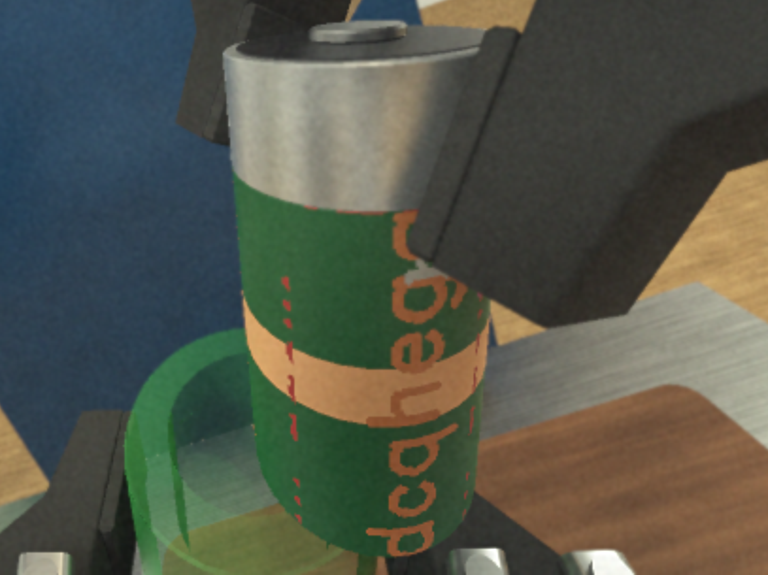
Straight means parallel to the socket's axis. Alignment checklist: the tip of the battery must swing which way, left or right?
left
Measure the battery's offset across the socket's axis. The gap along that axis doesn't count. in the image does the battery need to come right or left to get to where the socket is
left
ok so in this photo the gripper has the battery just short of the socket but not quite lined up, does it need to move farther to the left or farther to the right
farther to the left
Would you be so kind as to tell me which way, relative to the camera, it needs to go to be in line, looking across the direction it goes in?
Away from the camera
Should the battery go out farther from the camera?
Yes
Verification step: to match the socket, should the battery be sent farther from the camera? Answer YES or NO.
YES
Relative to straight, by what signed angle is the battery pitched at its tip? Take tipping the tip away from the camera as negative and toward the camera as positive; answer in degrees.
+3°
